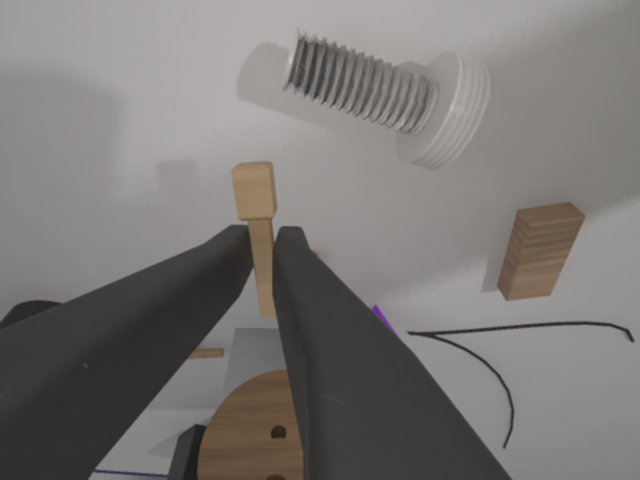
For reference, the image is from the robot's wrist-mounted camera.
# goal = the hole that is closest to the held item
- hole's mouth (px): [278, 433]
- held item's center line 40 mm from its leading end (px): [256, 192]
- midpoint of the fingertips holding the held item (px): [265, 249]
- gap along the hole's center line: 85 mm
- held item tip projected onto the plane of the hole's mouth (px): [278, 418]
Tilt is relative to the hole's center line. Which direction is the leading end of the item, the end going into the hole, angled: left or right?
right
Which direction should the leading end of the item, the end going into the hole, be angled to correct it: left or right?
left
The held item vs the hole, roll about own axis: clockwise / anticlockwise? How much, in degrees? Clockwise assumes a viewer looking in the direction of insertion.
0°
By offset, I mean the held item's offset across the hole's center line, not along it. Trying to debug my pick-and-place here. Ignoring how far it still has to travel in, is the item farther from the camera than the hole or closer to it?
Farther
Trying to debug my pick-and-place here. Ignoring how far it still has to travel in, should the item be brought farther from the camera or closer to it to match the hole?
Closer
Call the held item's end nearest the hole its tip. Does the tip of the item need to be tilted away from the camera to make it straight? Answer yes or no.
yes
